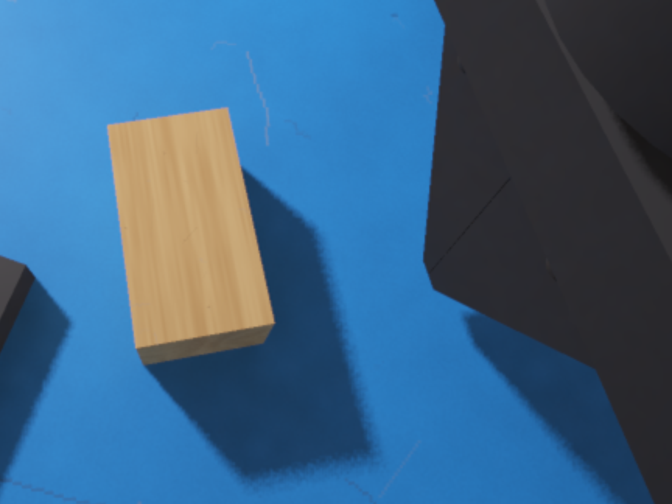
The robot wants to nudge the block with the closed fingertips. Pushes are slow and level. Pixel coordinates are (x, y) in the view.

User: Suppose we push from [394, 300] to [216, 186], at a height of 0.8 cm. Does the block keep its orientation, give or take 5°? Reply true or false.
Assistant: false
